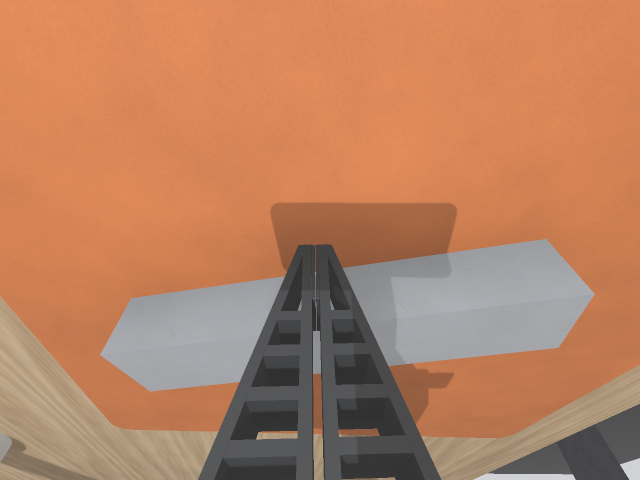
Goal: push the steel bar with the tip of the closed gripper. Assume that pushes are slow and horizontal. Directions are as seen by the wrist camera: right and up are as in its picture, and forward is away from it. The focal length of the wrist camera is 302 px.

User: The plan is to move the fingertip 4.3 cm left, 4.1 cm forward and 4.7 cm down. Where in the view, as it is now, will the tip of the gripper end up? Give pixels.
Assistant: (227, 353)

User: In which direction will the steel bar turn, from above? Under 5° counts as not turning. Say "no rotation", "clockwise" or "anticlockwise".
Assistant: anticlockwise

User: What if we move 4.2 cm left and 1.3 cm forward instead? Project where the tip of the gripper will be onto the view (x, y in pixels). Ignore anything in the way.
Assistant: (209, 259)
